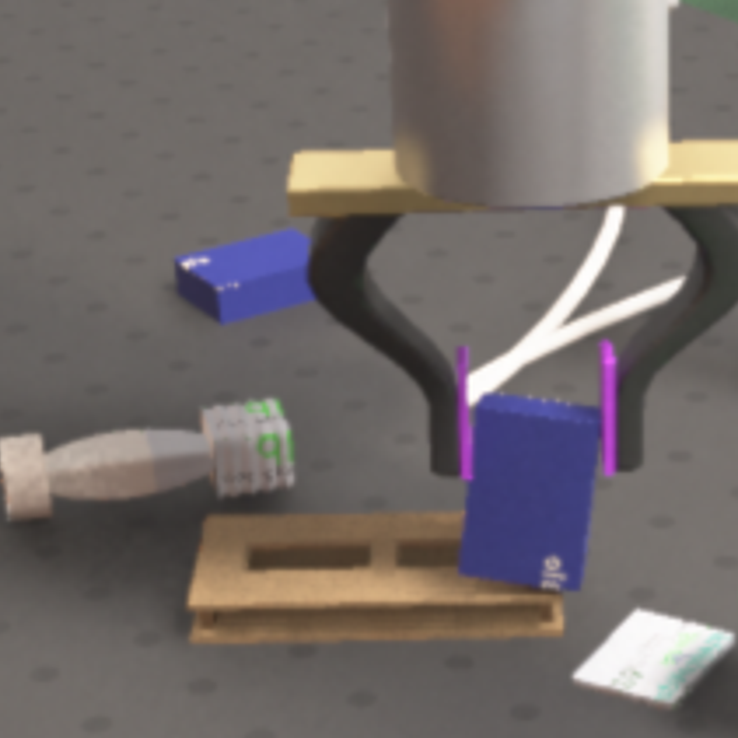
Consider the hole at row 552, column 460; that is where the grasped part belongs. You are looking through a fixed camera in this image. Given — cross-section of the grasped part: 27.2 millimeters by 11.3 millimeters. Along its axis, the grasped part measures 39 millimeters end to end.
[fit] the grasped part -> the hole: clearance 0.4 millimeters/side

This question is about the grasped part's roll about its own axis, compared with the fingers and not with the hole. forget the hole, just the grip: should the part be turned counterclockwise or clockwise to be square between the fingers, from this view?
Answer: counterclockwise

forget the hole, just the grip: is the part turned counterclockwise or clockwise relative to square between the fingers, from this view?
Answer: clockwise

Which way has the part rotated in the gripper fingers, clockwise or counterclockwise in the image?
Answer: Clockwise

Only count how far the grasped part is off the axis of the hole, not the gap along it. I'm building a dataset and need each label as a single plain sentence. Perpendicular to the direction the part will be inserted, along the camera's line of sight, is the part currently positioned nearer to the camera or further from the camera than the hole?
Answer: It is positioned nearer to the camera.

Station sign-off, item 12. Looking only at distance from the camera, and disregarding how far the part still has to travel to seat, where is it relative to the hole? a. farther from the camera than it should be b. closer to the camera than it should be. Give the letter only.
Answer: b

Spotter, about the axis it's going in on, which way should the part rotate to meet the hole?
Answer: Counterclockwise

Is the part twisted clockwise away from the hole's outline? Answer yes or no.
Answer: Yes

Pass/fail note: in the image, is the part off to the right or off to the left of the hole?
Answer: Off to the right

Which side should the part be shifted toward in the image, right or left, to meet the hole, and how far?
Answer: Left, 13.7 mm

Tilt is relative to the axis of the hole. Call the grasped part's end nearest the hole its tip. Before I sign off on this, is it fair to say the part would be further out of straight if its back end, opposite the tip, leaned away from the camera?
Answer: Yes

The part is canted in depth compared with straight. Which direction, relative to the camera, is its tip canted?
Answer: Toward the camera

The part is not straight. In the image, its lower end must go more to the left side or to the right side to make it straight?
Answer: right

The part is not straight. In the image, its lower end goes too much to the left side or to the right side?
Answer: left

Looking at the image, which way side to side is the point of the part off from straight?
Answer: Left
